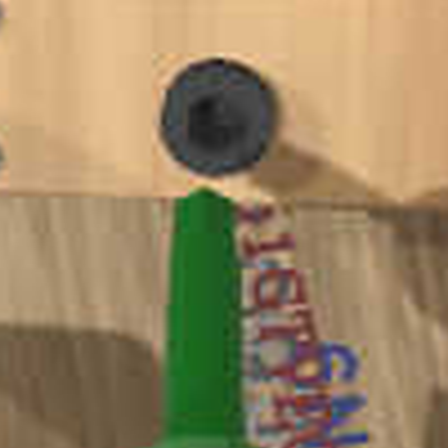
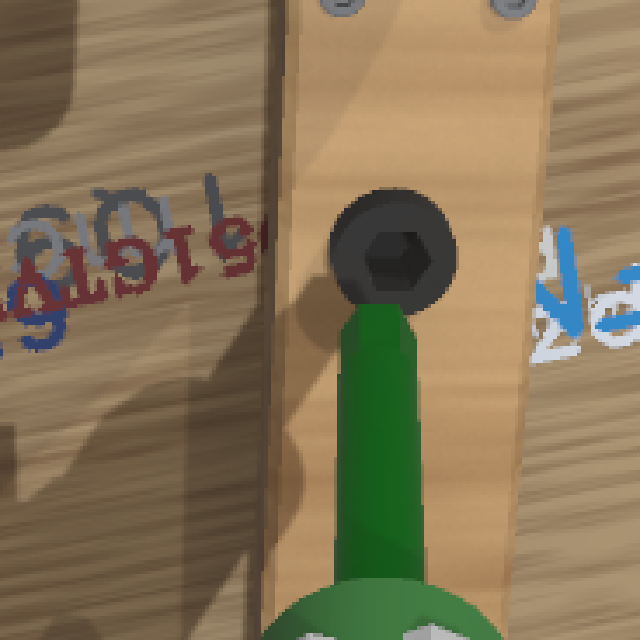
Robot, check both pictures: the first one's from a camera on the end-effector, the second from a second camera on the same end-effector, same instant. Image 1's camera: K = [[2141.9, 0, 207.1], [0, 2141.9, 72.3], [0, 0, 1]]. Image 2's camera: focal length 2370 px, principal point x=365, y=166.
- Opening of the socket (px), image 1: x=216, y=124
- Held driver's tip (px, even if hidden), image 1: x=204, y=215
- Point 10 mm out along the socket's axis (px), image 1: x=210, y=152
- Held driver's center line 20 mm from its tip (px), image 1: x=204, y=307
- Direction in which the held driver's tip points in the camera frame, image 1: [0.00, -0.41, 0.91]
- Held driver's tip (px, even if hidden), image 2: x=377, y=331
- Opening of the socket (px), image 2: x=396, y=260
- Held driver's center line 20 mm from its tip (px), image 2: x=378, y=433
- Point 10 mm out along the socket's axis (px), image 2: x=409, y=297
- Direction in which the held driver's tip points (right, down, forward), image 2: [0.00, -0.41, 0.91]
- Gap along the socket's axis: 18 mm
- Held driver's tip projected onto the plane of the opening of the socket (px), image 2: x=355, y=260
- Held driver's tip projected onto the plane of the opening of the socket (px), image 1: x=215, y=159
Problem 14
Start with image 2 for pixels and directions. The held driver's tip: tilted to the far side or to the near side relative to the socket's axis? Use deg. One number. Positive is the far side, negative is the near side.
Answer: -1
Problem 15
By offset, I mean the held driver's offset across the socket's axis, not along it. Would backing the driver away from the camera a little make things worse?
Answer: No
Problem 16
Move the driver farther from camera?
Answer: Yes
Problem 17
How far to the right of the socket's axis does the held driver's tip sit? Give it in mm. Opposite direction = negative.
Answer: -4
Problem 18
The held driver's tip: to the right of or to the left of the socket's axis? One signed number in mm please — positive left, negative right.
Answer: +4
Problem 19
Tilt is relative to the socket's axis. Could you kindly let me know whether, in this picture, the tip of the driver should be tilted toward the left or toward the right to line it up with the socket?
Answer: The tip should be tilted toward the left.
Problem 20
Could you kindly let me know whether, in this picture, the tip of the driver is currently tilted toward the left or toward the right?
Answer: The tip is tilted toward the right.
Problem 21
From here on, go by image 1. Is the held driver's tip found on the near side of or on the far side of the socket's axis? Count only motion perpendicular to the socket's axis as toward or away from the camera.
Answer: Far side
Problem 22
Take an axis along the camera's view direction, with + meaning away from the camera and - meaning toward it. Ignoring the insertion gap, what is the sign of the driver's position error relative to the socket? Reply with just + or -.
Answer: +
